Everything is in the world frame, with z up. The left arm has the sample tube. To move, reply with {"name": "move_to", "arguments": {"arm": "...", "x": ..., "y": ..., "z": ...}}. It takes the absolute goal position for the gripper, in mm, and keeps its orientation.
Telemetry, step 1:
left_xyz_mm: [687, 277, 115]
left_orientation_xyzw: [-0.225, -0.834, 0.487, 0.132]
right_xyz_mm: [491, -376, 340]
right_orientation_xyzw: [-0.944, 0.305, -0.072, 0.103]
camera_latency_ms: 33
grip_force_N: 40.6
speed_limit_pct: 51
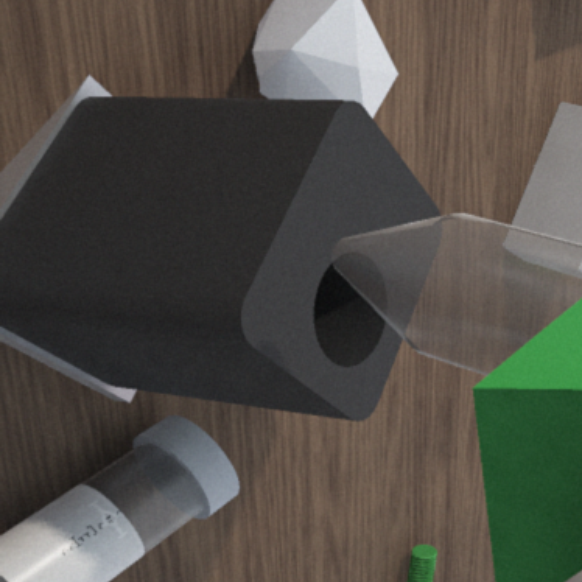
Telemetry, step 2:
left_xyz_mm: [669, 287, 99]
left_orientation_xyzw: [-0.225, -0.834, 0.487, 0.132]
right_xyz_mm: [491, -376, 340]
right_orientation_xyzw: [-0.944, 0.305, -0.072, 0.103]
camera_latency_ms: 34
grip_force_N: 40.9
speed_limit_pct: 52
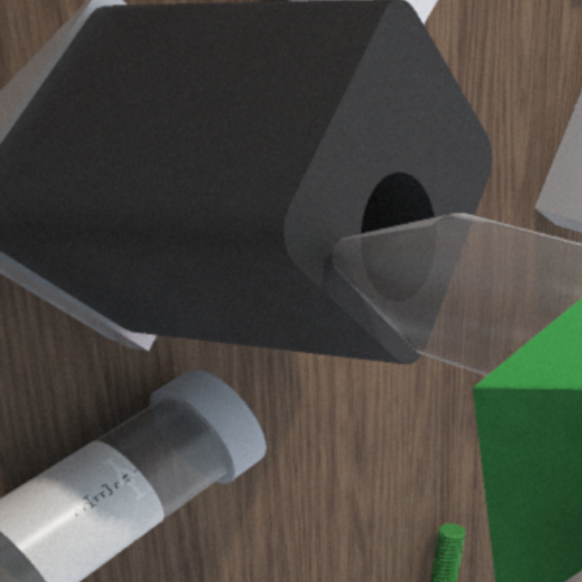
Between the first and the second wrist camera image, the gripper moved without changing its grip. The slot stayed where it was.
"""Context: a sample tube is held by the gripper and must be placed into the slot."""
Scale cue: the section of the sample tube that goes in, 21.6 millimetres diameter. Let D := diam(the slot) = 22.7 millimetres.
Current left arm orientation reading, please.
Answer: [-0.225, -0.834, 0.487, 0.132]

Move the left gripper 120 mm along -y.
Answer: {"name": "move_to", "arguments": {"arm": "left", "x": 669, "y": 167, "z": 99}}

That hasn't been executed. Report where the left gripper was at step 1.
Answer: [687, 277, 115]
